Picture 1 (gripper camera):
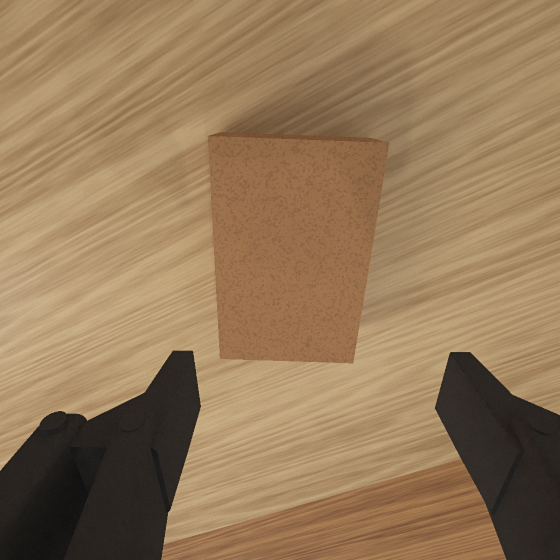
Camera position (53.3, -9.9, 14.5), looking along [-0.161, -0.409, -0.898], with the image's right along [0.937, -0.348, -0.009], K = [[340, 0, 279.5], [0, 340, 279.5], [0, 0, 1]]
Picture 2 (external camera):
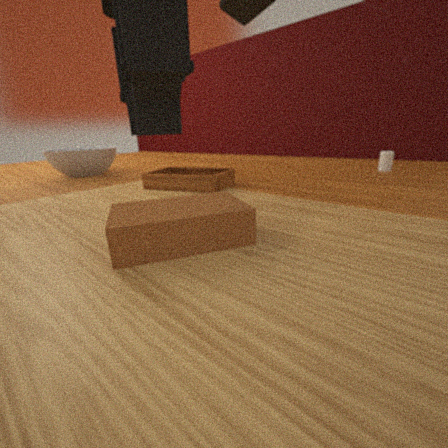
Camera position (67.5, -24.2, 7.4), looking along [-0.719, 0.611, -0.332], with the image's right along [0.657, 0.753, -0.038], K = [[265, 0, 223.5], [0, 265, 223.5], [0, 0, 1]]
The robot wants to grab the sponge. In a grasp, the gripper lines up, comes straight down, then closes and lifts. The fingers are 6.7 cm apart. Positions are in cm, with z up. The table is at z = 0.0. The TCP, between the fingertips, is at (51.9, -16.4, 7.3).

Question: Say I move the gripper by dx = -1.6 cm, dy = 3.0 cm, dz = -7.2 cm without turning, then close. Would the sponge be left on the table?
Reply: Yes.

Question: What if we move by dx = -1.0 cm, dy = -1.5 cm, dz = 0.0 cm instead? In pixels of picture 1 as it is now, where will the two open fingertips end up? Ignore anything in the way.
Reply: (189, 424) and (415, 425)

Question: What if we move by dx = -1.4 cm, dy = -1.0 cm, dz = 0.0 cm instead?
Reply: (169, 418) and (397, 420)

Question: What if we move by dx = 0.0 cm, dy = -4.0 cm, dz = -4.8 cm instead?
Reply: (261, 369) and (410, 370)

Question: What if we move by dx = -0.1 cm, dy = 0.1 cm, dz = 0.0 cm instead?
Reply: (192, 379) and (437, 380)

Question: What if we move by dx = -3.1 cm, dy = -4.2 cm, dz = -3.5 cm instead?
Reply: (195, 412) and (349, 413)

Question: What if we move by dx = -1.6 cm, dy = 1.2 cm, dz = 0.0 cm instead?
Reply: (123, 363) and (373, 365)
